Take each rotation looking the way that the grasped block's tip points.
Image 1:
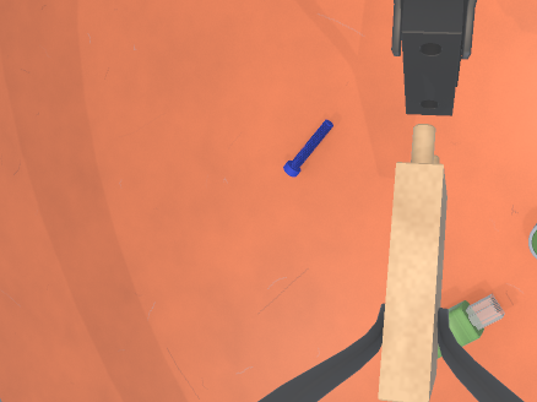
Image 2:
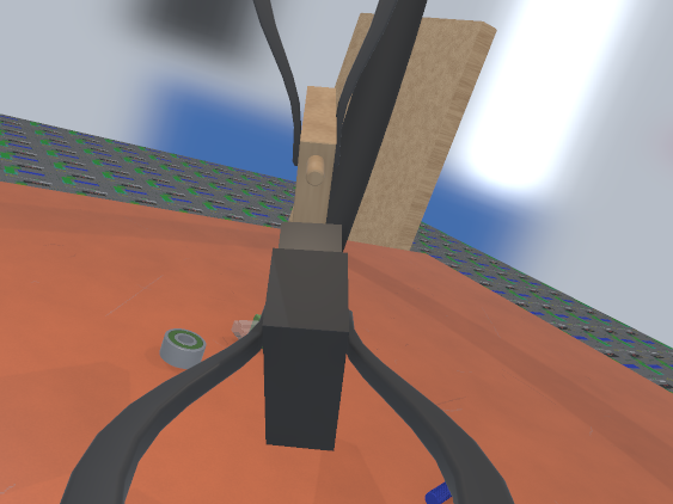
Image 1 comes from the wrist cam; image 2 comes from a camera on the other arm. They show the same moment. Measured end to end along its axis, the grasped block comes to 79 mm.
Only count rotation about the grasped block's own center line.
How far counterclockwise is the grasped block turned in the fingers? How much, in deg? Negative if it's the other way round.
3
